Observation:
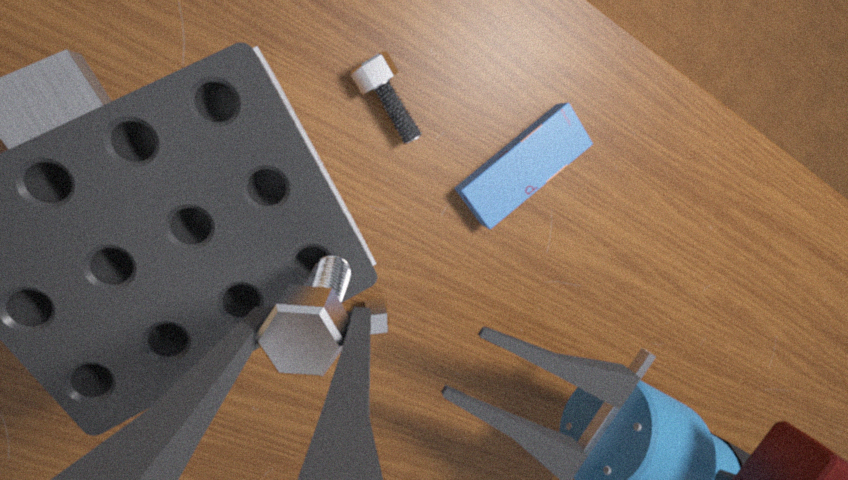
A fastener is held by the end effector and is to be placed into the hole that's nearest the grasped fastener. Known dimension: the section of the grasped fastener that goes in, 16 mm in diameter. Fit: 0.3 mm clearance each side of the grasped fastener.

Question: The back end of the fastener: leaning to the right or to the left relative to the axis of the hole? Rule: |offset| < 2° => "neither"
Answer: left
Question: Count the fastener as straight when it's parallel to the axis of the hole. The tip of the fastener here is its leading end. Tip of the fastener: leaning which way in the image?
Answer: Right
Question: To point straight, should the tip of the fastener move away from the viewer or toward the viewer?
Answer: away
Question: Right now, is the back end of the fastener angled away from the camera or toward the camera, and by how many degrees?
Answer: Away from the camera, 5 degrees
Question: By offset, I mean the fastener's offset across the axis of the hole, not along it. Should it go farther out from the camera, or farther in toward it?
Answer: Farther out from the camera, 1.9 mm.
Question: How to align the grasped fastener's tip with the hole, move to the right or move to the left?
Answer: left
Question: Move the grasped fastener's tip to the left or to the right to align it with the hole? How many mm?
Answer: 8.9 mm left
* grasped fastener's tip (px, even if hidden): (333, 271)
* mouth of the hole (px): (312, 264)
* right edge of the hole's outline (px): (330, 262)
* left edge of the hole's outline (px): (293, 266)
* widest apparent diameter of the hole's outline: 36 px
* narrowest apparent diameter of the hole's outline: 34 px
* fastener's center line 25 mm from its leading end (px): (321, 297)
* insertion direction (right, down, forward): [-0.24, -0.23, 0.94]
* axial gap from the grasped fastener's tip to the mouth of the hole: 21.4 mm
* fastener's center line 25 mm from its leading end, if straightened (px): (336, 290)
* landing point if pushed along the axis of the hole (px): (330, 258)
